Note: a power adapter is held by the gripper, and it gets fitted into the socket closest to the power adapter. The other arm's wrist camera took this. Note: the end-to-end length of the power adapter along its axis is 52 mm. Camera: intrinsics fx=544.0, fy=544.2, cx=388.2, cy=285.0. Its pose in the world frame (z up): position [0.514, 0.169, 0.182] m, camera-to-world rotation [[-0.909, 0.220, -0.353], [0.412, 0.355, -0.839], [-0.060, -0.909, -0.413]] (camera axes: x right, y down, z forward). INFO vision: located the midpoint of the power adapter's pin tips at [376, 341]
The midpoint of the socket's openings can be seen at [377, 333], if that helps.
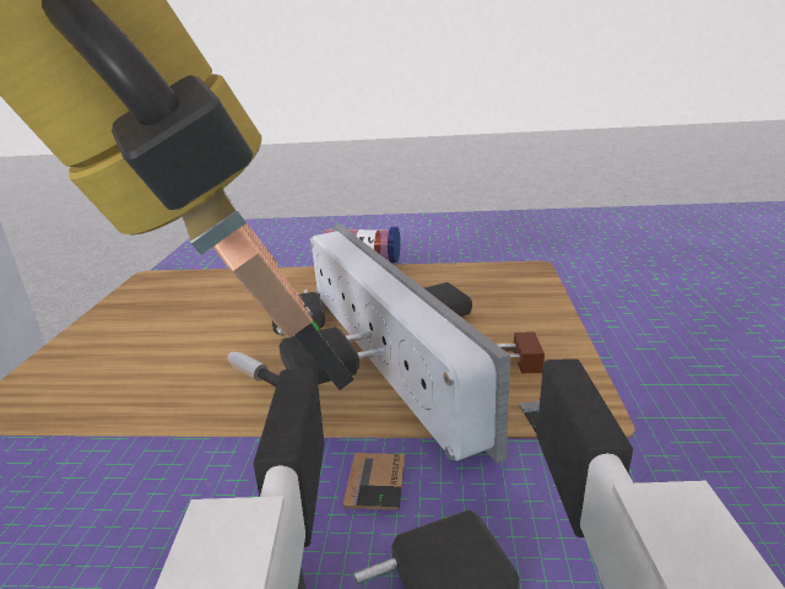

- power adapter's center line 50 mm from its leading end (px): [290, 363]
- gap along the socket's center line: 2 mm
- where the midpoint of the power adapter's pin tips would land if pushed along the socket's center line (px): [379, 341]
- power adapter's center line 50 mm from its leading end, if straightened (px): [290, 365]
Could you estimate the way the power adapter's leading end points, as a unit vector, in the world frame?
[-1.00, 0.01, -0.03]
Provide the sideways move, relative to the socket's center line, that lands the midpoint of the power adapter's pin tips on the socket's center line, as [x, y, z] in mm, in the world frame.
[0.0, -2.3, 3.7]
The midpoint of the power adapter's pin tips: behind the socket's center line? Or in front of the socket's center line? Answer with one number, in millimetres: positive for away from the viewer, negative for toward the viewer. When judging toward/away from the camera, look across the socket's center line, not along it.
0
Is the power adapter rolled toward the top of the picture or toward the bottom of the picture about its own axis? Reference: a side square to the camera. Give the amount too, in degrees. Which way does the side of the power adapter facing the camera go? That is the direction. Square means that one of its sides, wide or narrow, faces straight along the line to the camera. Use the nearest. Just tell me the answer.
down, 34°
